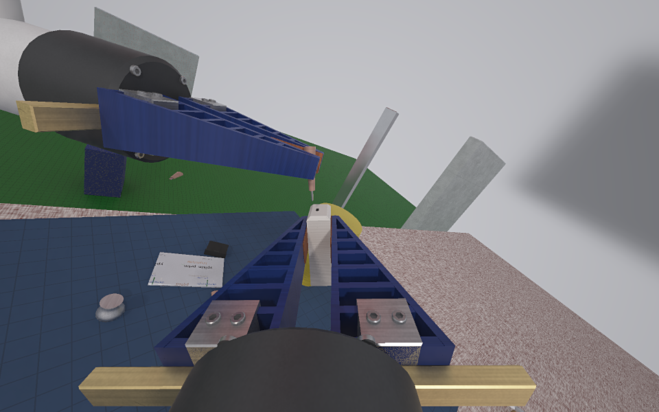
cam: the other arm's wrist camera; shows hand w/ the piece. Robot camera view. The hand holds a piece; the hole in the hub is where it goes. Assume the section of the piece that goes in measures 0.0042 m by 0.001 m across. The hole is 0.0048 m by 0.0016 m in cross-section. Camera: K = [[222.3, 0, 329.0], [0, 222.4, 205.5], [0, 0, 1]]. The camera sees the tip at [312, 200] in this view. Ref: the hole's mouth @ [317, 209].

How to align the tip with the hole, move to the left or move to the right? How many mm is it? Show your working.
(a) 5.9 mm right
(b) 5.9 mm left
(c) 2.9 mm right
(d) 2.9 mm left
Tip at [312, 200], hole at [317, 209]
Gap along the axis ≈ 6.8 mm
Pushed straight in, it lands at [313, 209]
Its miss has a component of 4.4 px to the left
Scale that way ≈ 1.51 px/mm
Offset = 4.4 / 1.51 = 2.9 mm
So: c
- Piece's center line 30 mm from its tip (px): [310, 152]
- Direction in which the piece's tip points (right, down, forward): [0.03, 0.96, 0.27]
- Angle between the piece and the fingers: 71°
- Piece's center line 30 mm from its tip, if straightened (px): [309, 153]
